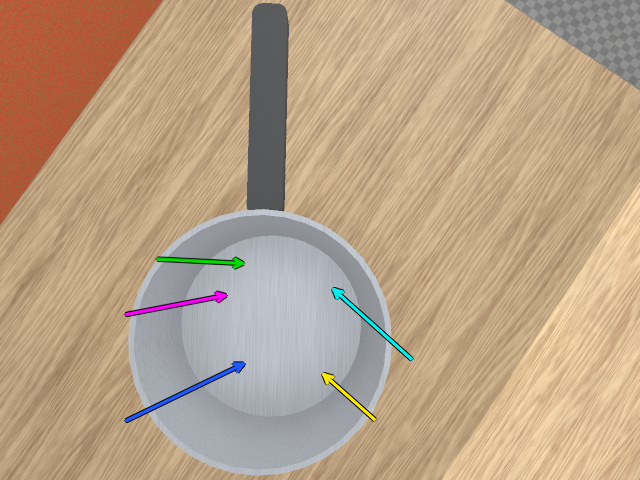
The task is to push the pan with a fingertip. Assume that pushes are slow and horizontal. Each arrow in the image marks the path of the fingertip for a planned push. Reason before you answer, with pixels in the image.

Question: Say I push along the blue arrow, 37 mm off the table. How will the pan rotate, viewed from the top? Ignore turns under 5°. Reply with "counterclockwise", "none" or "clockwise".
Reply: Center of mass: [268, 318]
Path: [126, 420] to [242, 364]
Looking along the push, its line passes 18 mm right of the center of mass.
Pushing on the right turns it counterclockwise.
Answer: counterclockwise
